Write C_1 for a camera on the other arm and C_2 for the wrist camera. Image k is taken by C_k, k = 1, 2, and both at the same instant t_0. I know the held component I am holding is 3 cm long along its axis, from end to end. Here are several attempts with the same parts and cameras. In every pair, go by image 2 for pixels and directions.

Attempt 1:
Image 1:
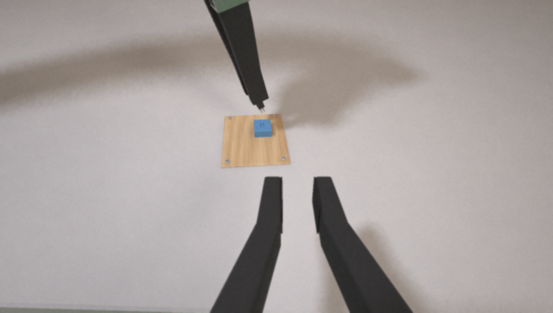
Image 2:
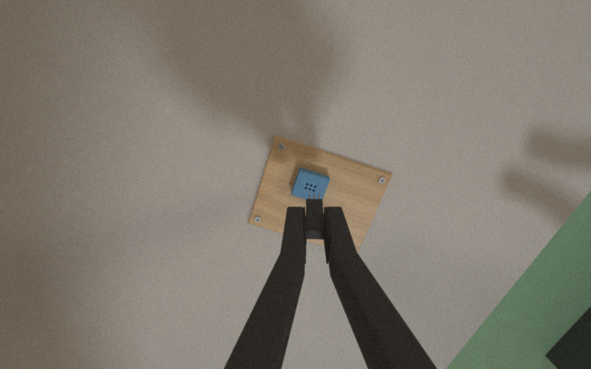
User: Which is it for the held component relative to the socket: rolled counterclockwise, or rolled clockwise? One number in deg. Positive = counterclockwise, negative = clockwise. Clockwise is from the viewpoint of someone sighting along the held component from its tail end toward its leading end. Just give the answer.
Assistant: 18
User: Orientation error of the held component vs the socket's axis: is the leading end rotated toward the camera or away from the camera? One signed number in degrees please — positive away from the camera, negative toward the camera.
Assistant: -17
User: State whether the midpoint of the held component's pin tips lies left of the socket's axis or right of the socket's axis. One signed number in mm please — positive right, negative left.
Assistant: 1
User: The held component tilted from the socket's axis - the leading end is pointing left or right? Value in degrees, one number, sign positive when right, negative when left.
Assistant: 5
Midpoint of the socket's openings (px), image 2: [310, 187]

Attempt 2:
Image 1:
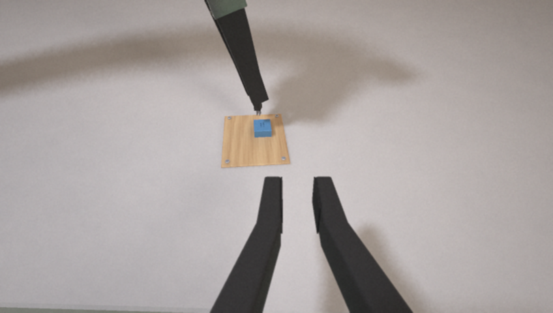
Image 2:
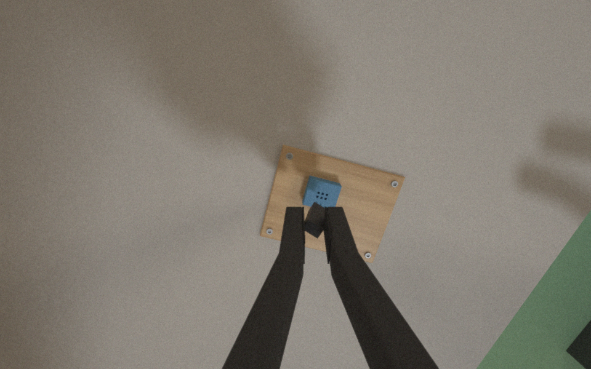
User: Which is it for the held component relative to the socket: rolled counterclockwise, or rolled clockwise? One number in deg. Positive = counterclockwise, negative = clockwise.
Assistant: -15
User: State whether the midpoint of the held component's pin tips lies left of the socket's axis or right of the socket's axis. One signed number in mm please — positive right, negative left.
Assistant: -3
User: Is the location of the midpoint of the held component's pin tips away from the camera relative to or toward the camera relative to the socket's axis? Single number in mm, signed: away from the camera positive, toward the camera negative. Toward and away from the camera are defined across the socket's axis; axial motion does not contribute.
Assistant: 2
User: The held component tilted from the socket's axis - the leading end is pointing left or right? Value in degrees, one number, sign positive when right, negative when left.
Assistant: 11
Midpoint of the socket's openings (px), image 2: [322, 195]
